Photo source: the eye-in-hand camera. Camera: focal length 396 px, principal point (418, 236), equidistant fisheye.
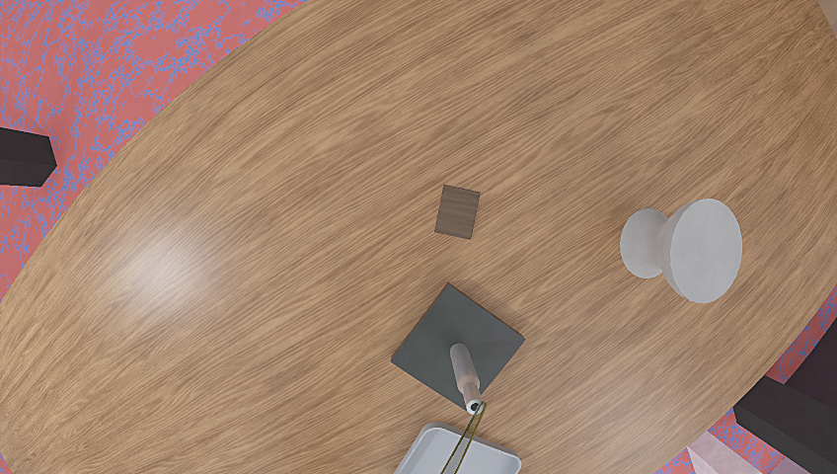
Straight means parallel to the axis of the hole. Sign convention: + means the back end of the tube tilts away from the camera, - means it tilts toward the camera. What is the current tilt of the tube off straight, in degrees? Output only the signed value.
-17.2
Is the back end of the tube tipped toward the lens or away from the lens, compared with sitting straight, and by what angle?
Toward the lens, 17.2°
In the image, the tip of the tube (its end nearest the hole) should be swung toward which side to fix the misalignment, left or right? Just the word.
left
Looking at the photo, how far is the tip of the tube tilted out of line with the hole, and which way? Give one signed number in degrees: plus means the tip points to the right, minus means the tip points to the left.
10.9°
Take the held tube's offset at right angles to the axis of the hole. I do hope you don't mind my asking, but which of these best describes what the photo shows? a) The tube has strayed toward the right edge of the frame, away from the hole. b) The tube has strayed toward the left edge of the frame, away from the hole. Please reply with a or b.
a
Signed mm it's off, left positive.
-6 mm
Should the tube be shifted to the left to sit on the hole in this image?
Yes
